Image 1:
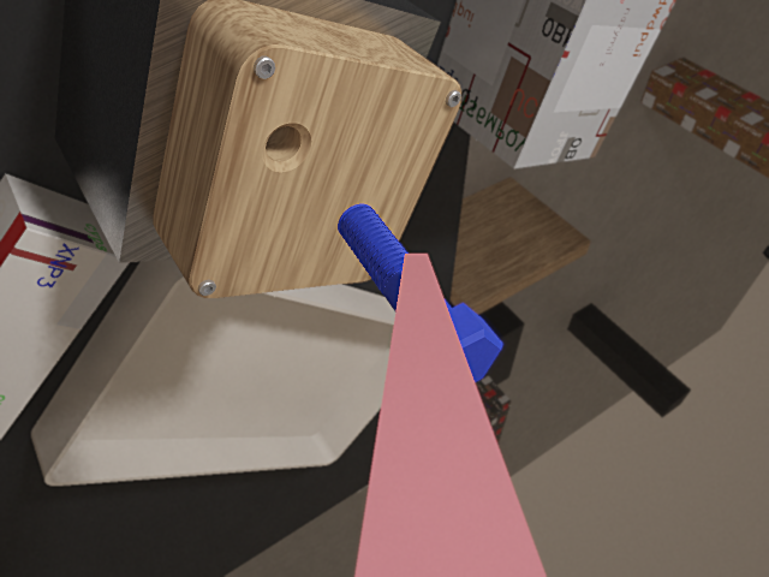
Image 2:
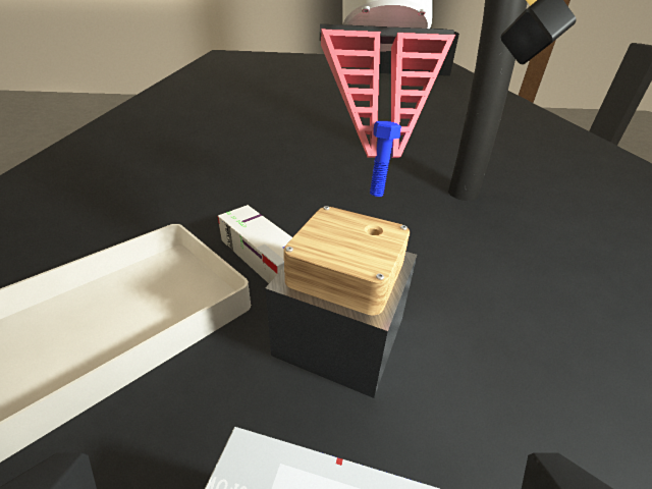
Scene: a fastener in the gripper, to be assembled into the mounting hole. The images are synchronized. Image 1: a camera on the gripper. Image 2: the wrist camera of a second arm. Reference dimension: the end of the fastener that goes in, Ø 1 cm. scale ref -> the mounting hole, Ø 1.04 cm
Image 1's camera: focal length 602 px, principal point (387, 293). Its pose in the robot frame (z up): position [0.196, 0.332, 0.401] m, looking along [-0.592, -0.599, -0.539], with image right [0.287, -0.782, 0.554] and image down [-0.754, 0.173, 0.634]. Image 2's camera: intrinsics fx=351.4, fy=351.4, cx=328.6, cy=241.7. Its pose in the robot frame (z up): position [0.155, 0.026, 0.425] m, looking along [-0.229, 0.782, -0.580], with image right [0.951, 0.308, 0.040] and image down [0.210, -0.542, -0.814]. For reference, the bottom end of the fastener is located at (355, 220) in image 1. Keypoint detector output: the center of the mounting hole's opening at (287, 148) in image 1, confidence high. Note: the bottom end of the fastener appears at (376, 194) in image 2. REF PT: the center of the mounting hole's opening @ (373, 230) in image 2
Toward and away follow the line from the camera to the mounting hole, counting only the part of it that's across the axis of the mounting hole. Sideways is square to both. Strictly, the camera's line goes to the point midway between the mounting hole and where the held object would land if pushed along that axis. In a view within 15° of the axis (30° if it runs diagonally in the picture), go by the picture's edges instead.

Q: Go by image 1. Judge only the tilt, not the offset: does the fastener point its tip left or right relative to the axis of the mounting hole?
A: right

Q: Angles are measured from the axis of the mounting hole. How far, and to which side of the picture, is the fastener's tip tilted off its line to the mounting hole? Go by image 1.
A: 4° to the right

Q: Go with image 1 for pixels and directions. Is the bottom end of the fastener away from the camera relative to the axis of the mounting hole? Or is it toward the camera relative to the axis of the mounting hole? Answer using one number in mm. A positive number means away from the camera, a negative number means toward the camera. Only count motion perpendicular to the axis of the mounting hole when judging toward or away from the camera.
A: 2.4

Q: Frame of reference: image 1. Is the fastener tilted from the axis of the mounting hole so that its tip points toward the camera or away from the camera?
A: away

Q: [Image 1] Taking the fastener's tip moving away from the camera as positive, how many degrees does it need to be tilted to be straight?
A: -6°
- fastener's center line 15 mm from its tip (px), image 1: (384, 258)
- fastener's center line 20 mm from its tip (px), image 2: (380, 166)
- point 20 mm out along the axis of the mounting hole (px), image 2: (376, 207)
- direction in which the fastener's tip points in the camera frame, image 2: [-0.09, 0.87, 0.48]
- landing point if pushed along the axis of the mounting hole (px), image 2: (371, 231)
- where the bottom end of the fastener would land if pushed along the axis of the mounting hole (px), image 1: (293, 152)
